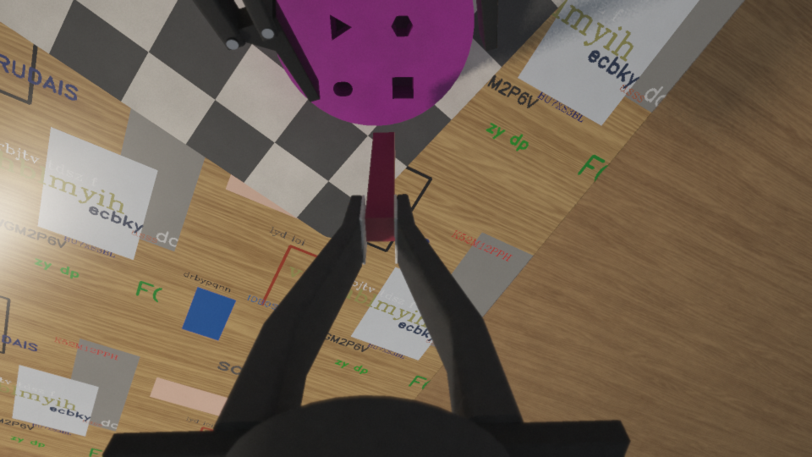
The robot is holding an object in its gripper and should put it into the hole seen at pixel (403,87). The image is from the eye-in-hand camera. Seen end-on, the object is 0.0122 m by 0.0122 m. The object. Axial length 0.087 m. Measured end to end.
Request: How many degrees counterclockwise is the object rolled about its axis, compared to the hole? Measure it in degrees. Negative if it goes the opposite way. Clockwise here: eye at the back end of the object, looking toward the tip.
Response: 0

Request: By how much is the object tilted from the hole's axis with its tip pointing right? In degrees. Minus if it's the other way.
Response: 1

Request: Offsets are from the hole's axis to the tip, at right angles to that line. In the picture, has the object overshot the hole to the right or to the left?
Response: It has overshot to the left.

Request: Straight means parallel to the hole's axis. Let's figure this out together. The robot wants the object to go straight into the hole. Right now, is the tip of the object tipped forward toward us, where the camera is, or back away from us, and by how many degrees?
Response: Forward toward us, 2 degrees.

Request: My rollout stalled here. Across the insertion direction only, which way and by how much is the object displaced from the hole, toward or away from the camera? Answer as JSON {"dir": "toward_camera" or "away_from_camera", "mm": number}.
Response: {"dir": "away_from_camera", "mm": 23.8}

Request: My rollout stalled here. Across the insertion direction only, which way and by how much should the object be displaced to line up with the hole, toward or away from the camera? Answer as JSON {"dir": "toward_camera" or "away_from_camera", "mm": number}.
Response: {"dir": "toward_camera", "mm": 23.8}
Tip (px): (384, 142)
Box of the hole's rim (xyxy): [392, 76, 413, 98]
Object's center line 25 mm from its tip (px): (383, 162)
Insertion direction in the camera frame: [-0.02, -0.54, 0.84]
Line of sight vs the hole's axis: 16°
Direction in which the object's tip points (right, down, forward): [-0.01, -0.57, 0.82]
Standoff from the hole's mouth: 25.2 mm
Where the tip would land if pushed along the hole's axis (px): (384, 126)
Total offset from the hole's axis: 26.4 mm
